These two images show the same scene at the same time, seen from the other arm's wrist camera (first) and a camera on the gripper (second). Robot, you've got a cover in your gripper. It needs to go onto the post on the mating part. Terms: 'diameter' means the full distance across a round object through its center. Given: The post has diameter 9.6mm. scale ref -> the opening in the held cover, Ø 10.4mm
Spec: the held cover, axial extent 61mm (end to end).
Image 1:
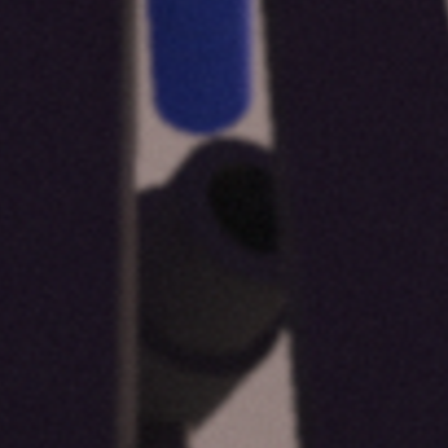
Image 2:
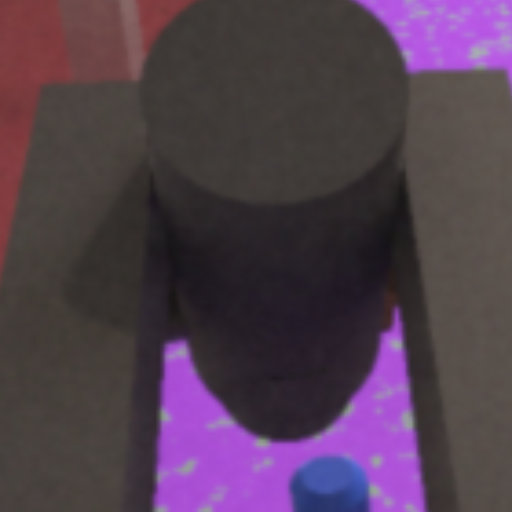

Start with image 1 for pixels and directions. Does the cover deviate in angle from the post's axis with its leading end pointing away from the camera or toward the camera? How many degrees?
1.2° away

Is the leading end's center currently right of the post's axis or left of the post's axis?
right

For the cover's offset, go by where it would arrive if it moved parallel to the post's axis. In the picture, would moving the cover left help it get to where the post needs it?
Yes

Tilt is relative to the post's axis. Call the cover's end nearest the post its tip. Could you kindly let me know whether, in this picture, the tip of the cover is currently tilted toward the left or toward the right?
The tip is tilted toward the right.

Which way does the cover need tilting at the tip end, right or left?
Left

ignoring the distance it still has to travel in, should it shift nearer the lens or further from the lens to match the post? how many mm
further from the lens, 3.0 mm

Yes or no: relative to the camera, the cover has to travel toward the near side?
No
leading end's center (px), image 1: [254, 207]
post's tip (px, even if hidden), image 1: [202, 105]
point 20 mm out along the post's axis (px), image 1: [207, 226]
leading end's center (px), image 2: [285, 373]
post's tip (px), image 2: [327, 473]
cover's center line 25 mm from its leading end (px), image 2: [282, 282]
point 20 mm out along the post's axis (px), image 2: [313, 343]
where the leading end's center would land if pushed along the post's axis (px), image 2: [295, 451]
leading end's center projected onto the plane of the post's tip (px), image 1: [253, 130]

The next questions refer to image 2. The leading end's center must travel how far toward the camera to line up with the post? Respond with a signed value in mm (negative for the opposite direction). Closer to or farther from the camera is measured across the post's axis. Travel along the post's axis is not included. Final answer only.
4.4
